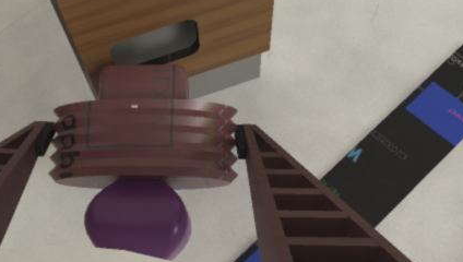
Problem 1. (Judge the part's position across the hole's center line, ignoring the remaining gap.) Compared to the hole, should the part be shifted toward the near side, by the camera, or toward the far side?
Toward the near side, 2.5 mm.
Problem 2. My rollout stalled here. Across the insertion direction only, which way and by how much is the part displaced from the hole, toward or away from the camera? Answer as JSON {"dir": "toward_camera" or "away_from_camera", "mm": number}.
{"dir": "away_from_camera", "mm": 2.5}
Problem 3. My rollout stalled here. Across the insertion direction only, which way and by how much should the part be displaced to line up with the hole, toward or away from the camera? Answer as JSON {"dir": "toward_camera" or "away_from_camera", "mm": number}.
{"dir": "toward_camera", "mm": 2.5}
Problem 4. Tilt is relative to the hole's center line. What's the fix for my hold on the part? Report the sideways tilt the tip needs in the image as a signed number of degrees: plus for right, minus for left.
-21°
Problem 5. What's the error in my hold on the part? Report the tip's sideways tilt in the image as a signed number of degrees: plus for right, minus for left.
21°
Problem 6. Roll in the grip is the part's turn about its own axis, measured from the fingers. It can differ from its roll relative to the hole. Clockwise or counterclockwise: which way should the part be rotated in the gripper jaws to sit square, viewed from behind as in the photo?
Clockwise
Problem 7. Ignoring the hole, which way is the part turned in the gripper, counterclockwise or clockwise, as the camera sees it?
It's turned counterclockwise in the gripper.
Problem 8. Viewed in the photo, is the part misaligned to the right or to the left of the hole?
Left
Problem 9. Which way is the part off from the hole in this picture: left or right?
left
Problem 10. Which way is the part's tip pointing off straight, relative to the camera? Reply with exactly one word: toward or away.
toward
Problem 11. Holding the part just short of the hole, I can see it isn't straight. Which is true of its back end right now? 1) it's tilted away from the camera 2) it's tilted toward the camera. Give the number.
1
